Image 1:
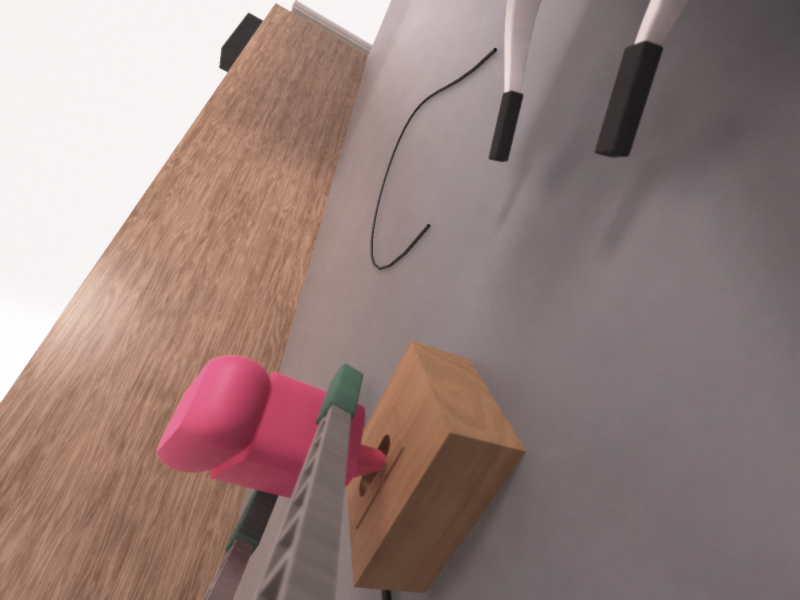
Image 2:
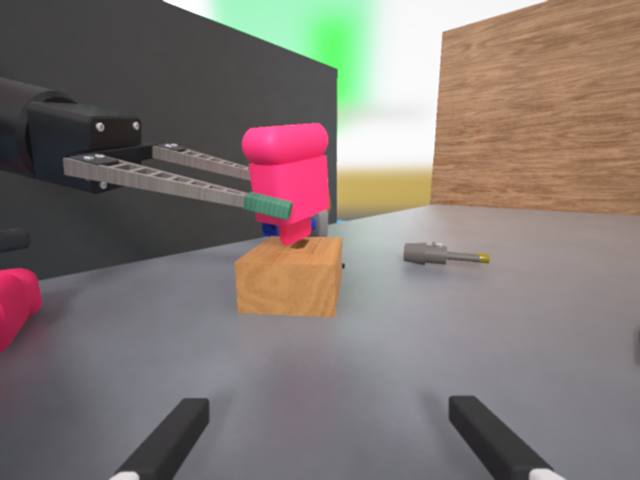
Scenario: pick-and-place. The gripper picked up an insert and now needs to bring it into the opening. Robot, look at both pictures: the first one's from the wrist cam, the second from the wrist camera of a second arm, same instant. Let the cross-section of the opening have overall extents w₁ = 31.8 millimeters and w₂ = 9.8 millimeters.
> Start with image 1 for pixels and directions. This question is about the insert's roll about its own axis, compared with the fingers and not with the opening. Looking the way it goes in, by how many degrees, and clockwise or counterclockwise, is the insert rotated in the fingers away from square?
It's rotated 31° clockwise away from square.

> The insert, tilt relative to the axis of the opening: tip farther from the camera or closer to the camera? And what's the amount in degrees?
farther, 8°

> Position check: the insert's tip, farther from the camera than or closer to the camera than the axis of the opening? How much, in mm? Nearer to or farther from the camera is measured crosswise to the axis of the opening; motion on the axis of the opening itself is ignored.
closer, 2.5 mm

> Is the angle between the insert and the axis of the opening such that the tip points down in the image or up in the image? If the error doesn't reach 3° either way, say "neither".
down

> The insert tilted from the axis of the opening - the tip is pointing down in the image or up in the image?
down

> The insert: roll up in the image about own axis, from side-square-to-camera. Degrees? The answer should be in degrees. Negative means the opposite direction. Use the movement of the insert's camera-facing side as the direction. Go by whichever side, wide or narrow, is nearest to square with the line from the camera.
+17

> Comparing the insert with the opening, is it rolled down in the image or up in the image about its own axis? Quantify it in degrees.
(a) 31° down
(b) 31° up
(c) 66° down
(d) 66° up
a

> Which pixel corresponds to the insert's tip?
(367, 466)

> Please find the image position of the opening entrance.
(374, 465)

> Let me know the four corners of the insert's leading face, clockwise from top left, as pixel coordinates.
(353, 463), (386, 452), (384, 468), (350, 478)

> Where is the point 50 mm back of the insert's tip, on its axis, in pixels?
(251, 429)

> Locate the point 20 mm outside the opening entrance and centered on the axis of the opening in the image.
(329, 457)

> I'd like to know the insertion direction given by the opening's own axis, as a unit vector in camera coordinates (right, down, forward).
[0.89, 0.32, 0.33]

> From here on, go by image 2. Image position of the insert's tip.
(296, 238)

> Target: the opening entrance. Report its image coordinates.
(300, 243)

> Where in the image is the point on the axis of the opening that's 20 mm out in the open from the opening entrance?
(299, 215)

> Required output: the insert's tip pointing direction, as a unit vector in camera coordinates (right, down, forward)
[0.07, 0.93, 0.37]

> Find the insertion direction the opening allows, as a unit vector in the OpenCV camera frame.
[0.01, 0.98, 0.22]

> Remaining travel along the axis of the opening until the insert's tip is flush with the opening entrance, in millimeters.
3.7 mm

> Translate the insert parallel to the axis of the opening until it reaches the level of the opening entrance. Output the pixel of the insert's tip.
(296, 244)

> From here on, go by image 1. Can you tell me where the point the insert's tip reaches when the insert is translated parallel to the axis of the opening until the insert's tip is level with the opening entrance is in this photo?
(376, 467)

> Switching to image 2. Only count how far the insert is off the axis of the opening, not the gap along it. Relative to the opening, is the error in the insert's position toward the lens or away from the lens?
Toward the lens

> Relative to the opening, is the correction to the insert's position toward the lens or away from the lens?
Away from the lens

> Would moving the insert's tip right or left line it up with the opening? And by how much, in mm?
right, 2.4 mm

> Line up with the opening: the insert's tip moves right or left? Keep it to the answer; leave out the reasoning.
right
